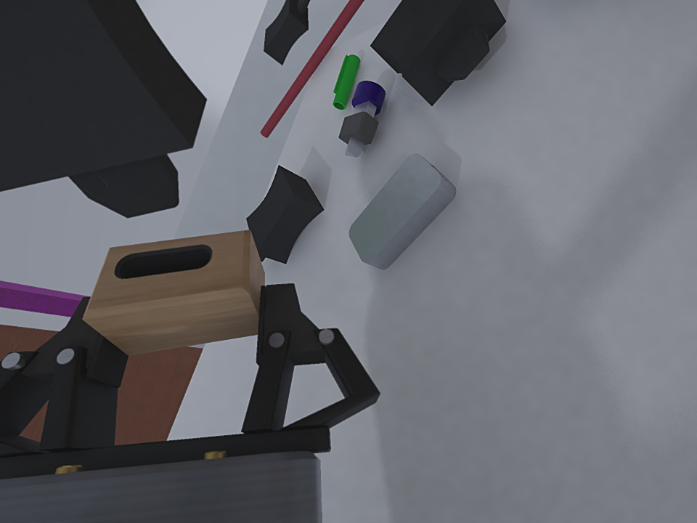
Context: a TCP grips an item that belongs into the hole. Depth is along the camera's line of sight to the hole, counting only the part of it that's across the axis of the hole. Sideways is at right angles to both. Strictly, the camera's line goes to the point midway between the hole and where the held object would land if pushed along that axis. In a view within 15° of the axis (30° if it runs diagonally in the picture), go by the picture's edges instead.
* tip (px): [152, 209]
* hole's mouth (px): [164, 261]
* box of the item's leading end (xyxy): [126, 200, 179, 218]
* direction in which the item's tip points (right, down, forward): [0.15, 0.65, 0.75]
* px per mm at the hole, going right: 3.5
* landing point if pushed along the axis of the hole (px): [176, 247]
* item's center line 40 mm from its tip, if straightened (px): [55, 51]
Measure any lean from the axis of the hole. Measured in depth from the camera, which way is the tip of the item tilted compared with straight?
Toward the camera
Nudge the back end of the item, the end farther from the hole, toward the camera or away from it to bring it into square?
Toward the camera
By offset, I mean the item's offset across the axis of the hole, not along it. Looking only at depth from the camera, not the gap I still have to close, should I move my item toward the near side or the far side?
Toward the near side.
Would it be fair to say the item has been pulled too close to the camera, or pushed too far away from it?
pushed
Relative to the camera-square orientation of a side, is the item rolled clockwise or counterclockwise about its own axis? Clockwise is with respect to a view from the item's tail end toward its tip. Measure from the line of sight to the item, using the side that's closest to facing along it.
clockwise
